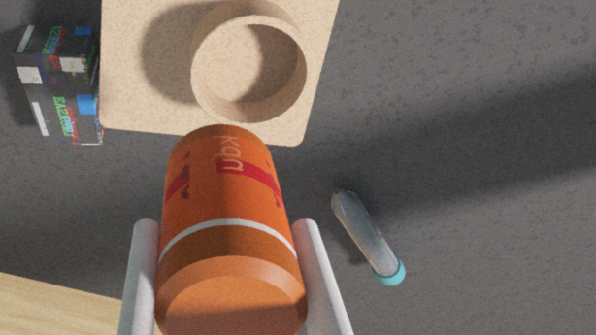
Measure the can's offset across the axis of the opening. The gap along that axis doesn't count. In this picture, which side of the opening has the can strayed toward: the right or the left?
It has strayed toward the left.

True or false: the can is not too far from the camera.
False

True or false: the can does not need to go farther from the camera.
True
